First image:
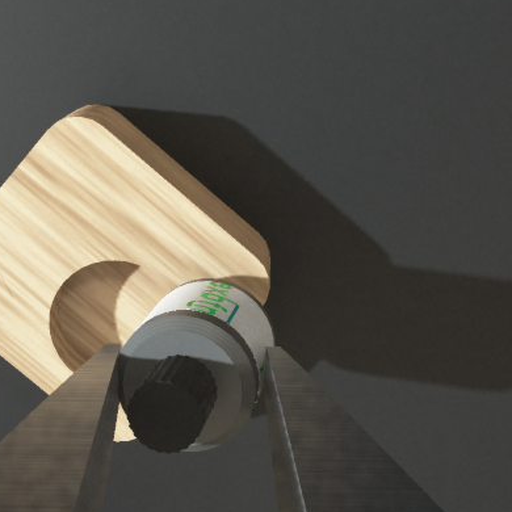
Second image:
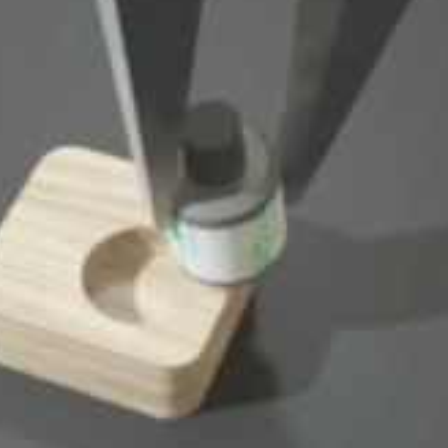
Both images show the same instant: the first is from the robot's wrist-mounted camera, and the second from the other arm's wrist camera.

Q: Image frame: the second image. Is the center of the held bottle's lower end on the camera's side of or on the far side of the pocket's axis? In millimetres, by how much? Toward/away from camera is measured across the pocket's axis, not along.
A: far side, 5.8 mm

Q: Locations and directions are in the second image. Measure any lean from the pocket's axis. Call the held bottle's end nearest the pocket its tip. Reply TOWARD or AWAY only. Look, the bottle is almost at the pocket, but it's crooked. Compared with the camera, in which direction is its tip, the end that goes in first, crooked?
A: AWAY

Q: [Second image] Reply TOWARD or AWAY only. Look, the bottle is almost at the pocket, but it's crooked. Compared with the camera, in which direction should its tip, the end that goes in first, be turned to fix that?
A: TOWARD

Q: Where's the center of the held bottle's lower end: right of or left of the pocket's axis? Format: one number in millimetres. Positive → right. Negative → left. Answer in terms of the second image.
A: 18.8

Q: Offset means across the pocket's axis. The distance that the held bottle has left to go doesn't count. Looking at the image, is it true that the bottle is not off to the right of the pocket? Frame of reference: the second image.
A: No

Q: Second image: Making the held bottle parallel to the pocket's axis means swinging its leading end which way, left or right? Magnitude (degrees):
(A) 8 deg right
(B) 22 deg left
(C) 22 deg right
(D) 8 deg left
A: D

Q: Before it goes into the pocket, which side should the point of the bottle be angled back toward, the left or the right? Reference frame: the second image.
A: It should be angled back toward the left.
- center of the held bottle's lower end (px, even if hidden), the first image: [214, 336]
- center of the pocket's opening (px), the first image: [116, 325]
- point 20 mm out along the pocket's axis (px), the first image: [98, 362]
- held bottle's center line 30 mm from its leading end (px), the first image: [178, 395]
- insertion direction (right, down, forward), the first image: [0.08, -0.25, 0.96]
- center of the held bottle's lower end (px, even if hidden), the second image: [229, 245]
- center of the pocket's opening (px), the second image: [142, 274]
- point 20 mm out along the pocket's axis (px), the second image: [140, 214]
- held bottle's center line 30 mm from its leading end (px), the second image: [214, 155]
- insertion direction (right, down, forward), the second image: [0.06, 0.55, 0.84]
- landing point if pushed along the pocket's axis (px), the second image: [229, 253]
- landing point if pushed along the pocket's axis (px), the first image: [214, 331]

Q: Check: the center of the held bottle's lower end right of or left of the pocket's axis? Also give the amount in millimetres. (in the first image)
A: right, 18.9 mm

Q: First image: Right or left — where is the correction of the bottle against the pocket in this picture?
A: Left
